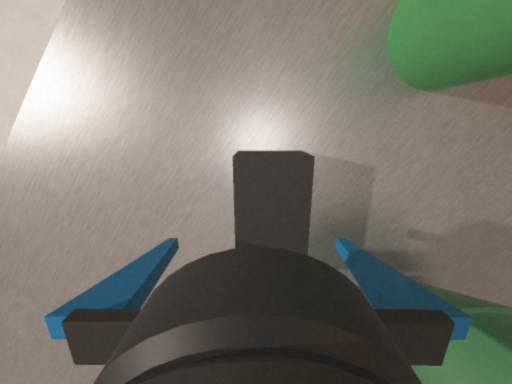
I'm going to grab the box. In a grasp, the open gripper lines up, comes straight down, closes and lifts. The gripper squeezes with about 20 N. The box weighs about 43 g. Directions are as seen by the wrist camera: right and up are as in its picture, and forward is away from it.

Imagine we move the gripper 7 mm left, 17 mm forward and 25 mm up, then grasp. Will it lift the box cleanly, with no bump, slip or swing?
Yes.

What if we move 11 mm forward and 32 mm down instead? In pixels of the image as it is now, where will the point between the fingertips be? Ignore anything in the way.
(257, 290)

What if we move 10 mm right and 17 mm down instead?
(275, 271)
